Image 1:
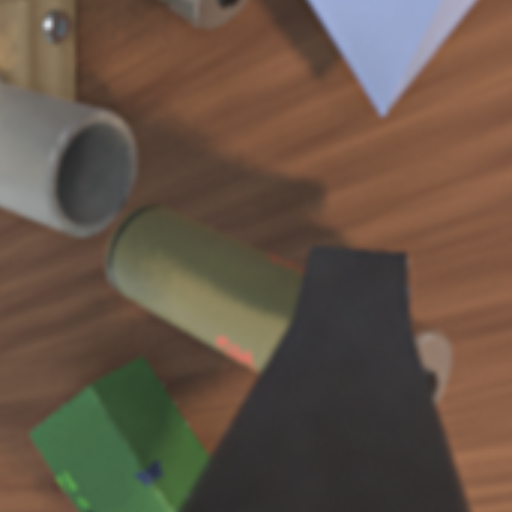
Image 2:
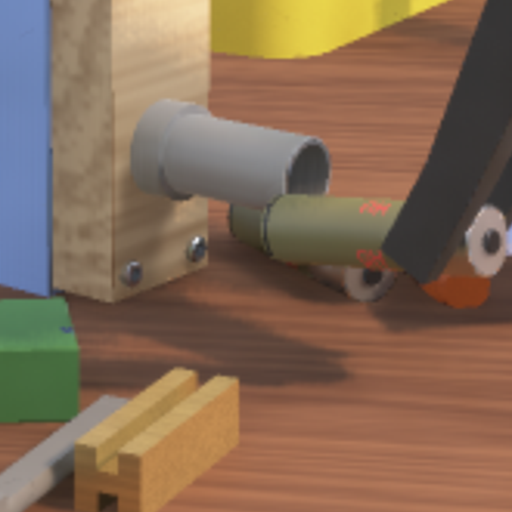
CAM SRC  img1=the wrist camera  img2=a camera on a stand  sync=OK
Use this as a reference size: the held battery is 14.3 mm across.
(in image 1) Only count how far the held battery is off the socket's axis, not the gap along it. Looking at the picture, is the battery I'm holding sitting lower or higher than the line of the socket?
lower

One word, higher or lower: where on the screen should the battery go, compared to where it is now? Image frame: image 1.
higher

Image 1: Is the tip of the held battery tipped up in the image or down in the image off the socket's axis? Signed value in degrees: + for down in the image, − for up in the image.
-4.8

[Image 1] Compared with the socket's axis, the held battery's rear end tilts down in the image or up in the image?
down

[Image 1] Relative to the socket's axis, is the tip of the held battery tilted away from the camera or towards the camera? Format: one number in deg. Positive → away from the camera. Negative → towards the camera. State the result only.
+6.8

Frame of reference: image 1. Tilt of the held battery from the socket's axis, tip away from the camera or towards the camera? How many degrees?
away, 6.8°

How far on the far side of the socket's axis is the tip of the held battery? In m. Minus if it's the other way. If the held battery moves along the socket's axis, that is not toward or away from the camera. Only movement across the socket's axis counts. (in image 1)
+0.0127

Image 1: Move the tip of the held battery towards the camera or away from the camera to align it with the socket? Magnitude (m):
towards, 0.0127 m
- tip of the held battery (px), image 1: (143, 249)
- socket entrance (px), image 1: (94, 174)
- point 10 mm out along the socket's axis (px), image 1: (147, 192)
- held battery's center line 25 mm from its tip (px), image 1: (263, 311)
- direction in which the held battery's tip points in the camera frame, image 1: [-0.79, -0.26, 0.56]
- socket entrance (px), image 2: (308, 178)
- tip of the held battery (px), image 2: (280, 227)
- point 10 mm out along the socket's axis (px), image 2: (348, 187)
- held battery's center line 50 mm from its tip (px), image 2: (489, 241)
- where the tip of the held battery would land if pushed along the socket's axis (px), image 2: (271, 225)
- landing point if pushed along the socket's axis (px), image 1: (132, 245)

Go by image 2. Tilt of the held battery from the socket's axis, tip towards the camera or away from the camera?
away

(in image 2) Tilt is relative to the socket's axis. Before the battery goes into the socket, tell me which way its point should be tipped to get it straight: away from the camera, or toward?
Toward
